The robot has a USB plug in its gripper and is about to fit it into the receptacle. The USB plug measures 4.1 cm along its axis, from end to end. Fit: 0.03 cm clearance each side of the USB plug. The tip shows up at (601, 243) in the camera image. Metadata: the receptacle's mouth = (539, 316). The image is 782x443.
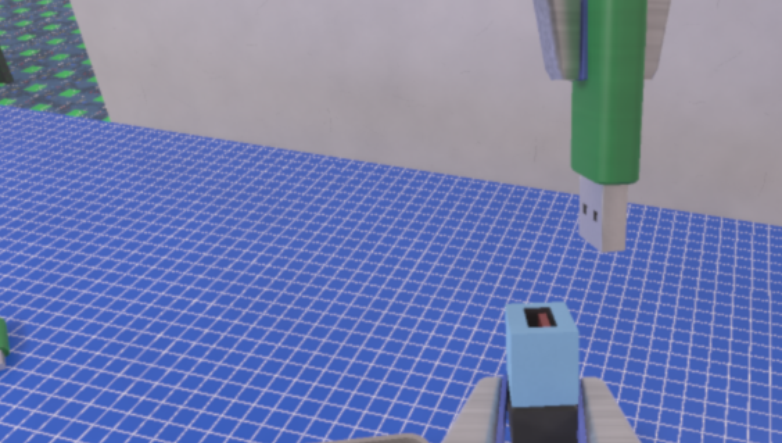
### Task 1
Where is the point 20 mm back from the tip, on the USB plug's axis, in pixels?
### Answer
(604, 128)

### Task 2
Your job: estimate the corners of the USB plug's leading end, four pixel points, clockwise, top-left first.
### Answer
(578, 235), (601, 233), (625, 251), (601, 253)

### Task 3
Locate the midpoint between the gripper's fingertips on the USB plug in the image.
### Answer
(602, 80)

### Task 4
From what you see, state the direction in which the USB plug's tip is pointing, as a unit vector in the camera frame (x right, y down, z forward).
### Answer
[0.00, 0.93, 0.37]

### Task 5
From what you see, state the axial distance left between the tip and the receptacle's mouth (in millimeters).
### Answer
12.4

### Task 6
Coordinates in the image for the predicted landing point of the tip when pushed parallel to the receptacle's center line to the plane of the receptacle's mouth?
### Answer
(600, 310)

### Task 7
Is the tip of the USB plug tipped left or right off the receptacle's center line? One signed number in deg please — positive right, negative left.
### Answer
-0.8

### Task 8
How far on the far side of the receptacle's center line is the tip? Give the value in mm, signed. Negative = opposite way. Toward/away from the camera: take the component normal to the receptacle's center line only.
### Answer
4.5

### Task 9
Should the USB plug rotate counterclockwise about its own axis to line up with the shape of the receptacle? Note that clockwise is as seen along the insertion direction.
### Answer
no

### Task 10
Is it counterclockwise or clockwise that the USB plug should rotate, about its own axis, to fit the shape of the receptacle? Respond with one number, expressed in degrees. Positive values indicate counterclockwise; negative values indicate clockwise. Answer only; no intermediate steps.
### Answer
-10.8

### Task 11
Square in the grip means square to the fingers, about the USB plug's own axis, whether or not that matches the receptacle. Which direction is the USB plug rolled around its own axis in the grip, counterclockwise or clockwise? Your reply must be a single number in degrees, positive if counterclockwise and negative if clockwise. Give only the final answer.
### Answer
-11.1

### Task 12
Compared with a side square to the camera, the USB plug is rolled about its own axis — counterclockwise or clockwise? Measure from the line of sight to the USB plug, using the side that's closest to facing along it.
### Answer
counterclockwise

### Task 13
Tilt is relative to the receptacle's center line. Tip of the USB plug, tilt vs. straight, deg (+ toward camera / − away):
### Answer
-5.3°
